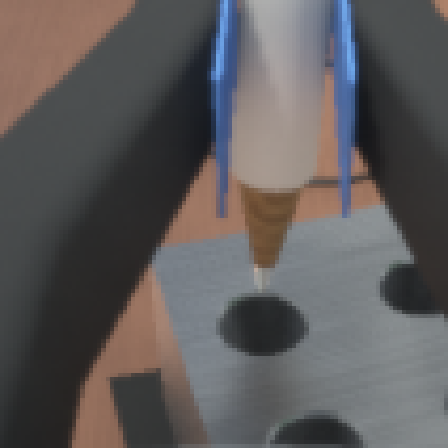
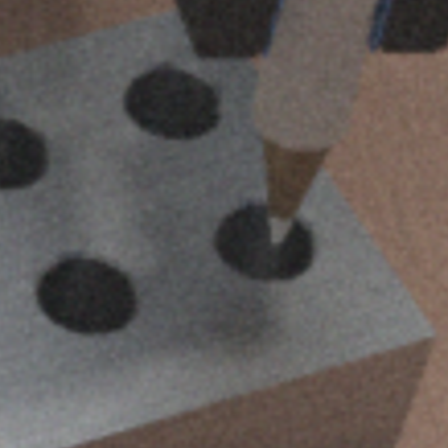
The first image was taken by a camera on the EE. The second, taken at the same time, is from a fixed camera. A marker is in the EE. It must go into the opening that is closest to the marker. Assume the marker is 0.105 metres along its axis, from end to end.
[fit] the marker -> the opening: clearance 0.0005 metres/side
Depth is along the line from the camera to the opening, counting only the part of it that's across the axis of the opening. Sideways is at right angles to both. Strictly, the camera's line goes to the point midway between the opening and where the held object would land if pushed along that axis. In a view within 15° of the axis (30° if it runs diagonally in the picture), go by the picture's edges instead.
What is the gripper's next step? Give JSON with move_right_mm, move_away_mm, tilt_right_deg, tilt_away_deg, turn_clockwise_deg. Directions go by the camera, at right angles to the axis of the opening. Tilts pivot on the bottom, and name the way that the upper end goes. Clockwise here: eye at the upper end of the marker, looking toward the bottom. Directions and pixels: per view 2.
{"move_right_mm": -1.5, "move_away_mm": 3.2, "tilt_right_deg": 3, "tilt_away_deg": 1, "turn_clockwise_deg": 0}
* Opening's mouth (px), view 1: (262, 322)
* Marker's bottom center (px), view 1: (262, 289)
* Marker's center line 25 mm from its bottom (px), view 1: (272, 169)
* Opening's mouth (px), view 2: (265, 240)
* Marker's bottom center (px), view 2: (276, 241)
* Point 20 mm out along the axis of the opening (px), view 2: (293, 144)
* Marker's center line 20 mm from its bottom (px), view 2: (295, 144)
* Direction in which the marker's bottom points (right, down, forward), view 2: [0.07, 0.62, 0.78]
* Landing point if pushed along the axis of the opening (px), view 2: (270, 260)
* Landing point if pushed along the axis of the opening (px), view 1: (262, 307)
